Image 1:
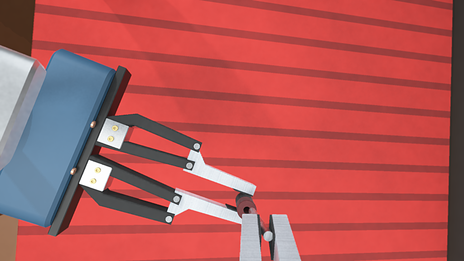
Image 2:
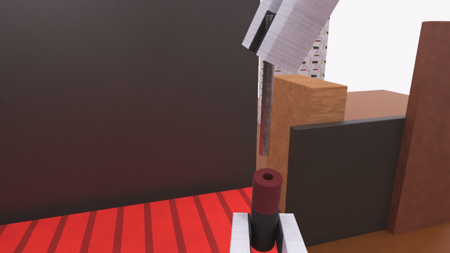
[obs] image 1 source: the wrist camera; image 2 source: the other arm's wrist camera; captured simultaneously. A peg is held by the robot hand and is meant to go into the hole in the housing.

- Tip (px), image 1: [252, 211]
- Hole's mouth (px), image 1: [246, 210]
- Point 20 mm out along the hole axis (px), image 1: [249, 216]
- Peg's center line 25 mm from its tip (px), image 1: [257, 220]
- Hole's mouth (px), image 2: [268, 176]
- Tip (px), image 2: [264, 153]
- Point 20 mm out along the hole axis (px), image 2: [271, 138]
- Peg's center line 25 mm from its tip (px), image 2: [267, 99]
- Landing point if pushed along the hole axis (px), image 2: [262, 173]
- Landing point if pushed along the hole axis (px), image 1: [250, 207]
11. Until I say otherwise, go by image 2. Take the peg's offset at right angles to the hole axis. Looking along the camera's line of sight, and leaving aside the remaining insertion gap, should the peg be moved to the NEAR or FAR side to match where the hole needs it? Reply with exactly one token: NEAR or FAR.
NEAR
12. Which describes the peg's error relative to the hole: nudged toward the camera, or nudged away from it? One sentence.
It's nudged away from the camera.
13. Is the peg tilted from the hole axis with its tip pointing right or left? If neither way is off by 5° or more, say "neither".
neither
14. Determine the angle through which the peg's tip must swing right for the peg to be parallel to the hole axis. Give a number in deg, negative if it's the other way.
-1
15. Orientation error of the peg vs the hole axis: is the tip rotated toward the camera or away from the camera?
Toward
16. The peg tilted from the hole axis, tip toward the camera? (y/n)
Yes
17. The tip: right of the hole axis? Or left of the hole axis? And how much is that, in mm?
3 mm left
